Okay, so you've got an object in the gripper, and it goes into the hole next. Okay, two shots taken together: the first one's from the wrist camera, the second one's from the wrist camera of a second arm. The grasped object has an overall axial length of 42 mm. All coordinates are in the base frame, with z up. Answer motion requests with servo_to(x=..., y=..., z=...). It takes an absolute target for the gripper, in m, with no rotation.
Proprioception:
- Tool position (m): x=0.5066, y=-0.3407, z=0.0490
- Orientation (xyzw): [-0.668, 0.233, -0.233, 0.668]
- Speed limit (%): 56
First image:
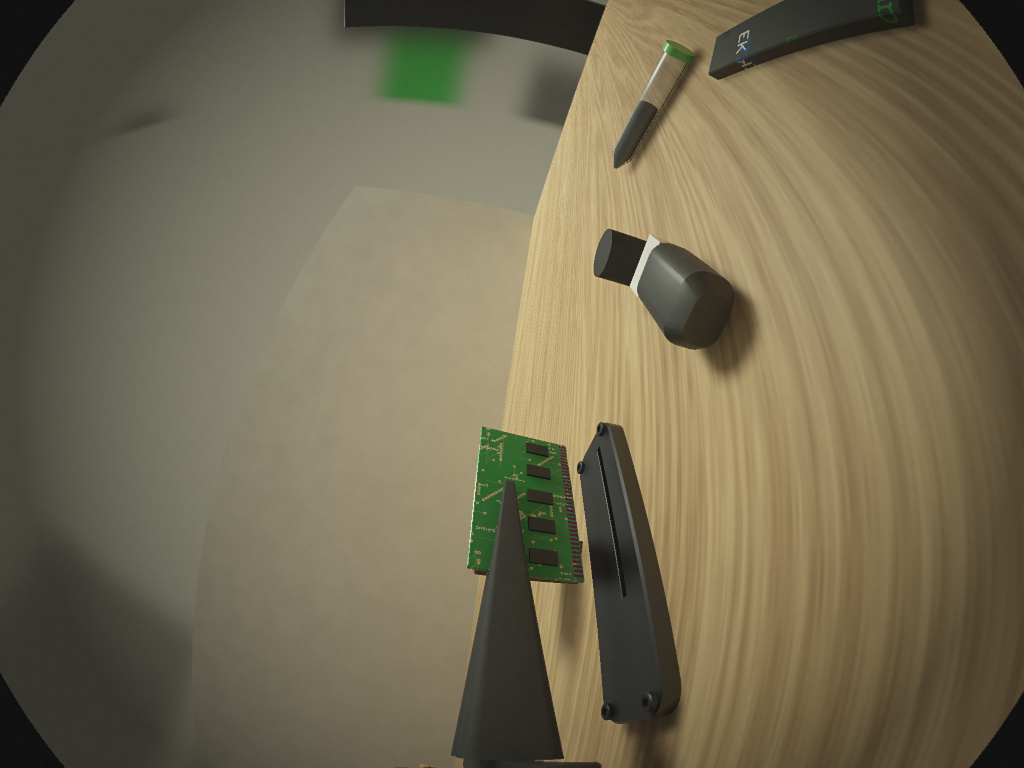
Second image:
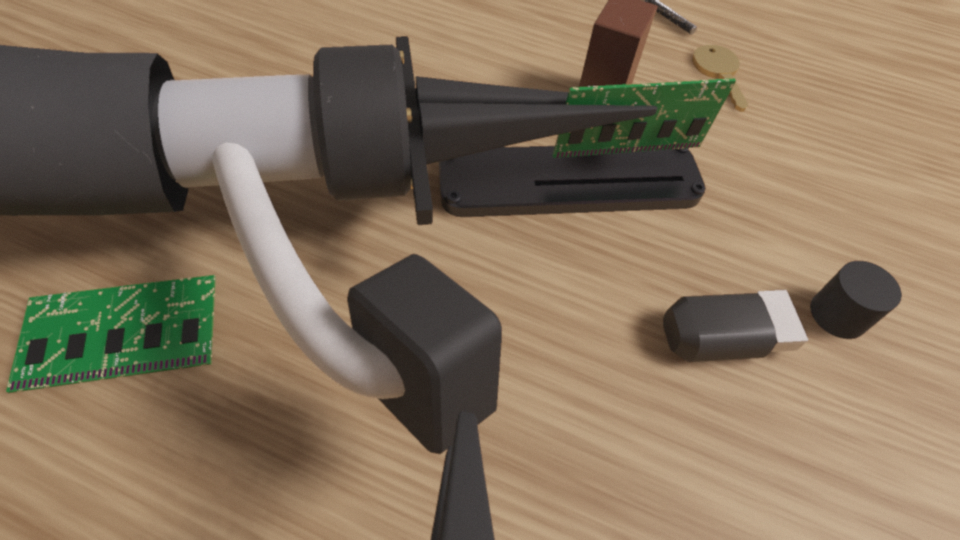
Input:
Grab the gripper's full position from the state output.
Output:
x=0.5066, y=-0.3407, z=0.0490
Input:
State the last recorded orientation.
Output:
[-0.668, 0.233, -0.233, 0.668]
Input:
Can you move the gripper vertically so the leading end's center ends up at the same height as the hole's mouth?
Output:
servo_to(x=0.5066, y=-0.3407, z=0.0358)
